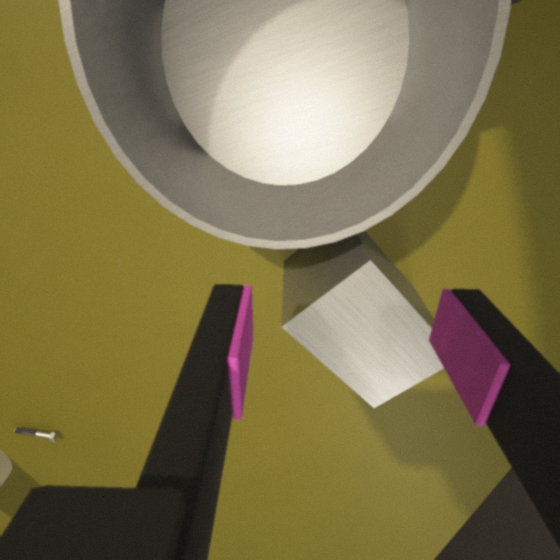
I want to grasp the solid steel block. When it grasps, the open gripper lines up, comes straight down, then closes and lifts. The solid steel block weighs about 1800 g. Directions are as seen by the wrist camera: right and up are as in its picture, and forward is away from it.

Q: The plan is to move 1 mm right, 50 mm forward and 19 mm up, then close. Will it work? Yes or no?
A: No

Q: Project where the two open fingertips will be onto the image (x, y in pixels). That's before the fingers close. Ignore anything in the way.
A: (264, 256) and (385, 258)

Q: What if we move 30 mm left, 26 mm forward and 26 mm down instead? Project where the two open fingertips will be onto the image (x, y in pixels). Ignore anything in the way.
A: (176, 377) and (320, 380)

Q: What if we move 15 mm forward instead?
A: (256, 307) and (414, 310)

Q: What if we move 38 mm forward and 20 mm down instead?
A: (260, 353) and (391, 356)
